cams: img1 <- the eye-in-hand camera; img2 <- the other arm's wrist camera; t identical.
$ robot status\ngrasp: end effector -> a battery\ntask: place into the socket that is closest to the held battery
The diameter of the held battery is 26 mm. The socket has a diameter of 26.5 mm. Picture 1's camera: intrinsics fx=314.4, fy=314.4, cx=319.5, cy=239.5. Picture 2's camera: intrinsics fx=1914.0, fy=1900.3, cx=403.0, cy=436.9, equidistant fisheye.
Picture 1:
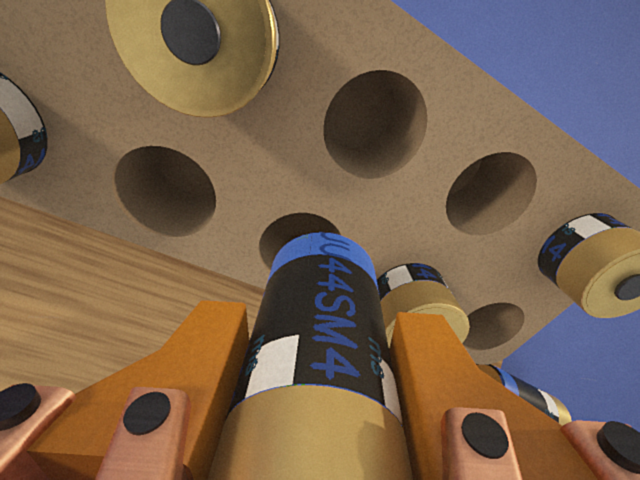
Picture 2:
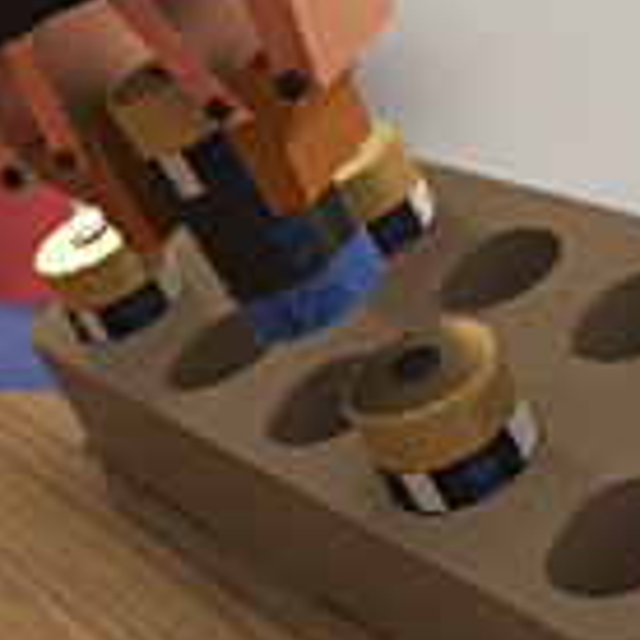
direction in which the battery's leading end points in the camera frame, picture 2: [0.48, 0.76, 0.44]
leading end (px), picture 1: [322, 276]

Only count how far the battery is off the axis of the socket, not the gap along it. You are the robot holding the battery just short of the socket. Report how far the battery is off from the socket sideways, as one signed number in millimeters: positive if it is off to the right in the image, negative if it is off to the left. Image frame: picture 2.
+6.6 mm

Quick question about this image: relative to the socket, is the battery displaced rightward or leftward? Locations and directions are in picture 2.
It's displaced rightward.
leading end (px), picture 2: [320, 299]

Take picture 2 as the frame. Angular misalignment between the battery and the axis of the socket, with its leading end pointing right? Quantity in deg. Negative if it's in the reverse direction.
4
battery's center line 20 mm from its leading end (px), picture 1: [319, 337]
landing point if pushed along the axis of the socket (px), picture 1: [318, 238]
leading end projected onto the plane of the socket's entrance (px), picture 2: [363, 381]
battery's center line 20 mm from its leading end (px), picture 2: [262, 207]
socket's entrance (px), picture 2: [330, 398]
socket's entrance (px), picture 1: [301, 250]

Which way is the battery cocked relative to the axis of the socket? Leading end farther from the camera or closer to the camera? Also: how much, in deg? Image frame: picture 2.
5° closer

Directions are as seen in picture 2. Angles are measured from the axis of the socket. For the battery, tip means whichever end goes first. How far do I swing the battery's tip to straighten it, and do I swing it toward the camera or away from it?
5°, away from the camera
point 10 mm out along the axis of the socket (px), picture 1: [302, 270]
